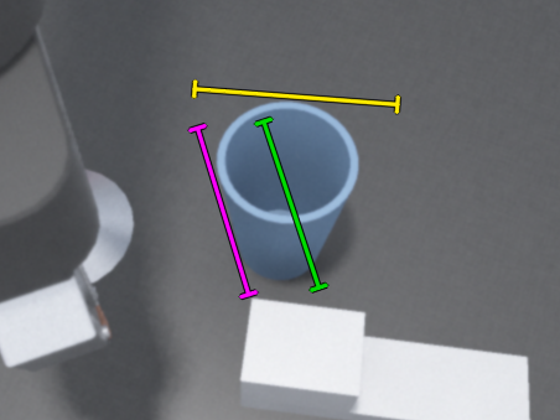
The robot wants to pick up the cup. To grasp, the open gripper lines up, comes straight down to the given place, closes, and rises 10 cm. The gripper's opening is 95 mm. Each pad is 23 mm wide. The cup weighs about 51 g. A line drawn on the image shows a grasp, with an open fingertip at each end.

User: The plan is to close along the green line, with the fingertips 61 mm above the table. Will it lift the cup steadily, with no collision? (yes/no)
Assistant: yes
